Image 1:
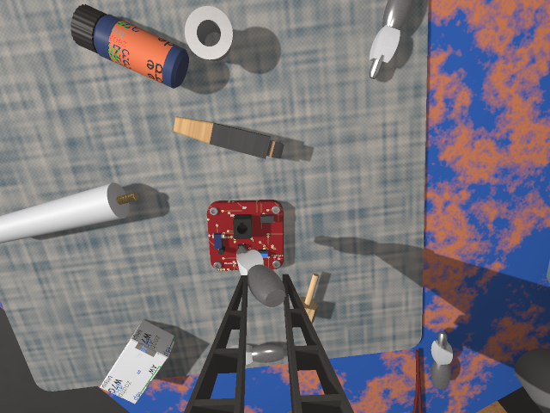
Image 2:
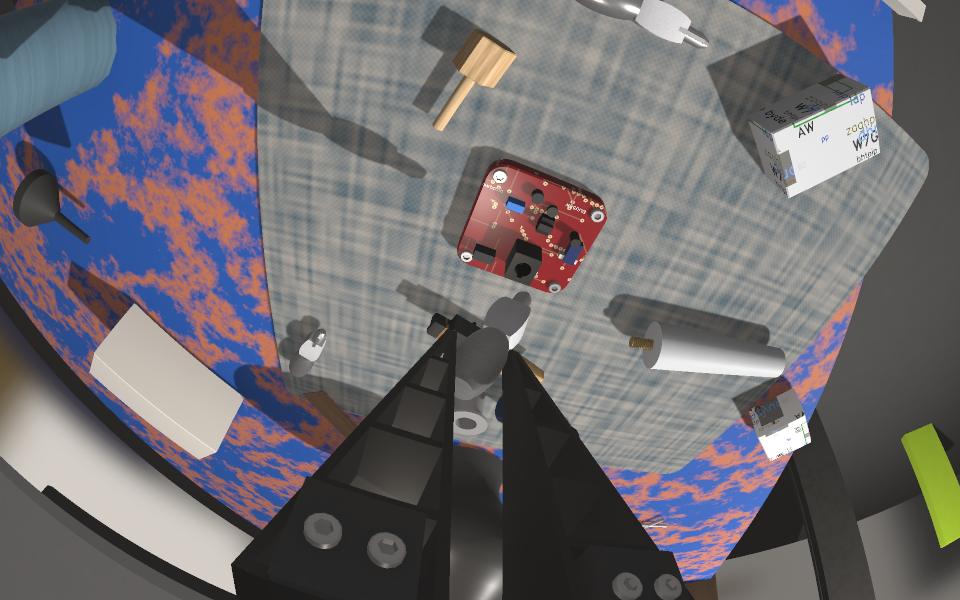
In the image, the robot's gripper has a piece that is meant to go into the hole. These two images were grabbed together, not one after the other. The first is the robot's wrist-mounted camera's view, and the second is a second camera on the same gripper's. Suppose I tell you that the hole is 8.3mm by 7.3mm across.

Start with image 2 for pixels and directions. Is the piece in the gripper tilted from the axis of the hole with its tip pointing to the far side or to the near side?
far side
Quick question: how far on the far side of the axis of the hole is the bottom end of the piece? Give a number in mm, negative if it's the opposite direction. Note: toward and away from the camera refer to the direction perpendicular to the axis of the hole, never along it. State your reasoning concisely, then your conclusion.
Image 2: tip at (525, 295), hole at (522, 269)
Image 1: tip at (240, 250), hole at (242, 229)
Let g be the gap along the axis, d the offset away from image 2's camera, and s the offset to the right in image 2
s ≈ 1.5 mm
In image 2 it looks 9.8 mm out along the axis: 0.58 g + 0.81 d - 0.01 s = 9.8
In image 1 it looks 13.0 mm out along the axis: 0.35 g - 0.77 d + 0.53 s = 13.0
Solving: g = 23.9 mm, d = -5.0 mm
=> -5.0
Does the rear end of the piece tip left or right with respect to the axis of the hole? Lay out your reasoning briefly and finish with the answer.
Tip at (525, 295)
50 mm back along its center line: (466, 377)
If it were straight, that would be at (521, 403)
The difference has a component of 55.8 px left
At about 3.41 px/mm, that's 55.8 / 3.41 = 16.4 mm
Its rear end leans asin(16.4 / 50) = 19° that way, so its tip points right
=> left
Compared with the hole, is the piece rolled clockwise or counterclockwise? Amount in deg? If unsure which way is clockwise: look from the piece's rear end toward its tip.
10 deg counterclockwise
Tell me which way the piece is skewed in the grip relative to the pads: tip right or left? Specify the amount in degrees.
20 deg right
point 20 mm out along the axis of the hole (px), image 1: (240, 240)
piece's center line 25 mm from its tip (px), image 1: (253, 268)
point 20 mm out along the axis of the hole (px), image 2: (521, 299)
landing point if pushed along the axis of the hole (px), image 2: (526, 260)
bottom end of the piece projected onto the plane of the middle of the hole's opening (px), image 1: (243, 236)
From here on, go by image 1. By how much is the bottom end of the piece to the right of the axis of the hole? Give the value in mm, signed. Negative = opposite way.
1.5
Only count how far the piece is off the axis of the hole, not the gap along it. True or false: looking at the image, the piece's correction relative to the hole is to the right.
False
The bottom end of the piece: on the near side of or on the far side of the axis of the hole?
far side
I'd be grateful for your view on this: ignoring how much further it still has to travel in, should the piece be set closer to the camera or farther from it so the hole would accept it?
closer
